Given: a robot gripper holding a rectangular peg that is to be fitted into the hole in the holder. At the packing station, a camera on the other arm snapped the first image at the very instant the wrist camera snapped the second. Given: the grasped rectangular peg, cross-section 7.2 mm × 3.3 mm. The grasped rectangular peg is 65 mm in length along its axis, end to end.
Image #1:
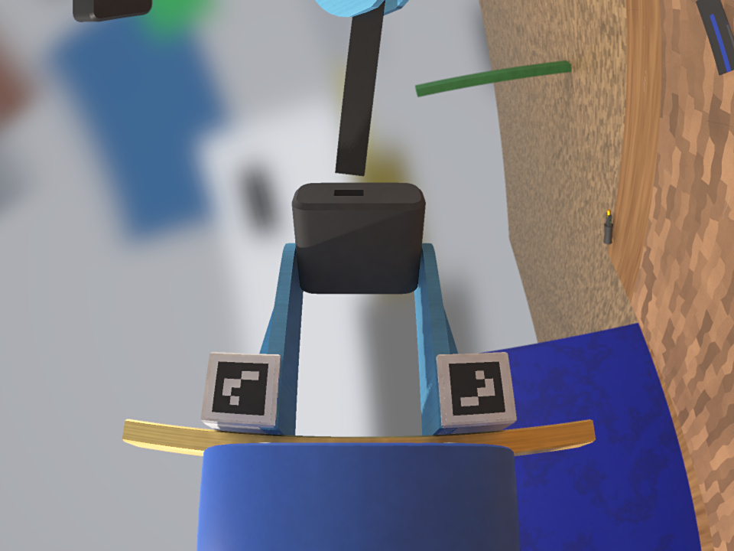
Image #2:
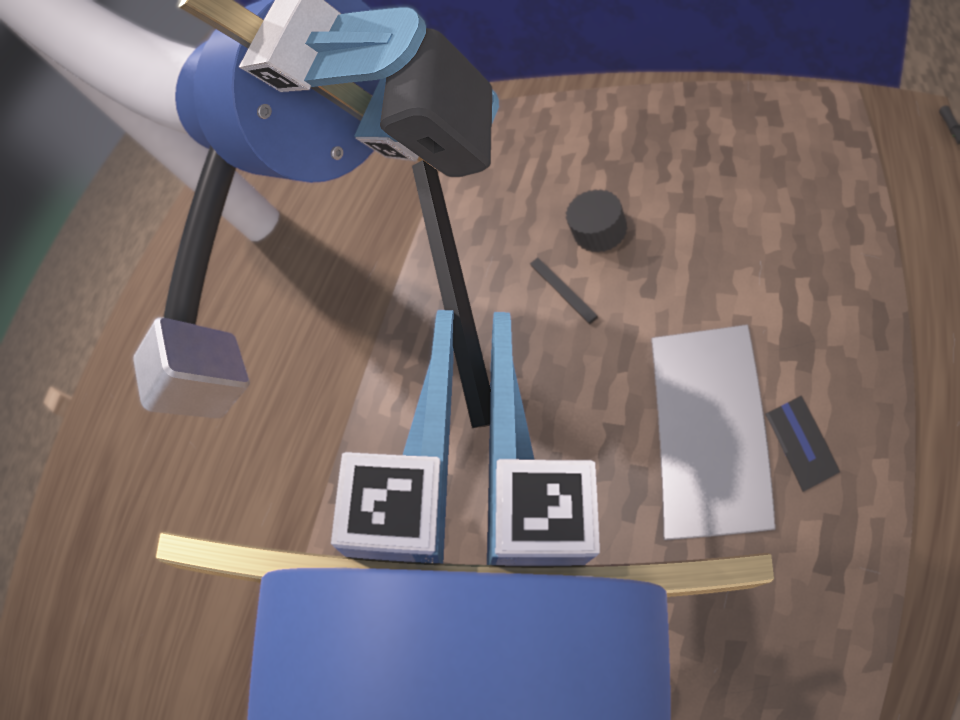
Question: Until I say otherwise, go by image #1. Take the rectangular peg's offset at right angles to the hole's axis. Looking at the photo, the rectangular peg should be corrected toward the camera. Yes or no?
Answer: No
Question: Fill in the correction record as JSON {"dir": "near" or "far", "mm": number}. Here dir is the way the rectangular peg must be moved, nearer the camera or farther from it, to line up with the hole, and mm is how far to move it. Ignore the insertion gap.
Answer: {"dir": "far", "mm": 1.8}
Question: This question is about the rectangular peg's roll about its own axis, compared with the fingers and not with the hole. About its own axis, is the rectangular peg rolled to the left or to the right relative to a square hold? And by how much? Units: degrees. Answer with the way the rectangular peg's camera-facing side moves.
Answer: 27 degrees right
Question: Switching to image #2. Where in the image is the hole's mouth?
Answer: (431, 145)
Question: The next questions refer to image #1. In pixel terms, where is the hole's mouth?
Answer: (348, 192)
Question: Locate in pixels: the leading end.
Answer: (349, 173)
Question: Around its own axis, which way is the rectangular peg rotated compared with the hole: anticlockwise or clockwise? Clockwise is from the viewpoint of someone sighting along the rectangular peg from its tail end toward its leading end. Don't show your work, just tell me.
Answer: clockwise
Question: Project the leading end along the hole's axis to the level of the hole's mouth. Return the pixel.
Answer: (350, 195)
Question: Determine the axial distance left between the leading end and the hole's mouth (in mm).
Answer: 6.0
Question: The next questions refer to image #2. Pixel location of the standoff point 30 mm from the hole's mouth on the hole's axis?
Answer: (423, 255)
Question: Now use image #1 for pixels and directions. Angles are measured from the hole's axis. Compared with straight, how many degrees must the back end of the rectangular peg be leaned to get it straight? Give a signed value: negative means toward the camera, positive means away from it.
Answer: -14°
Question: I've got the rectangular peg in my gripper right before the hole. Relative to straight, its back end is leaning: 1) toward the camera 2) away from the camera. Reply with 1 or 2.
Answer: 2
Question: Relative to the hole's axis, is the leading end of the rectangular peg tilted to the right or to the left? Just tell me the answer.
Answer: left
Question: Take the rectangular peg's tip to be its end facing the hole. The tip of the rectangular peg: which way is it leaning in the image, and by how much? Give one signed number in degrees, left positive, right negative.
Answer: 7°
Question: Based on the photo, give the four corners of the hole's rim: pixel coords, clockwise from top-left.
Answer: (334, 189), (363, 189), (363, 195), (333, 195)
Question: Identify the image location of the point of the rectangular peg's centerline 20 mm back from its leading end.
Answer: (358, 93)
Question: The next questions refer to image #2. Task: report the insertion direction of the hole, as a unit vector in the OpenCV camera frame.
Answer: [0.03, -0.99, 0.16]
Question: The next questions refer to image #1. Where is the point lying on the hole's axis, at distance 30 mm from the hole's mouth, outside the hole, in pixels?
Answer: (347, 76)
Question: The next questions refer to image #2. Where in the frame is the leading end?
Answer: (424, 167)
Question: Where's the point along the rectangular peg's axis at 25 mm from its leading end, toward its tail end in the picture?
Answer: (445, 257)
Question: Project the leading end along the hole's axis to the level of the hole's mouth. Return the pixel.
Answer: (426, 147)
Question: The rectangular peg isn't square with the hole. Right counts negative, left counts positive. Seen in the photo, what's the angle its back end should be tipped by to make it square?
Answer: 15°
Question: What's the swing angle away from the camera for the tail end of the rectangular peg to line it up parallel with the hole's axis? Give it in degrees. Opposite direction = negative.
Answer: 3
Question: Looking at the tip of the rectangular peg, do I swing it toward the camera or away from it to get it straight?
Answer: Toward
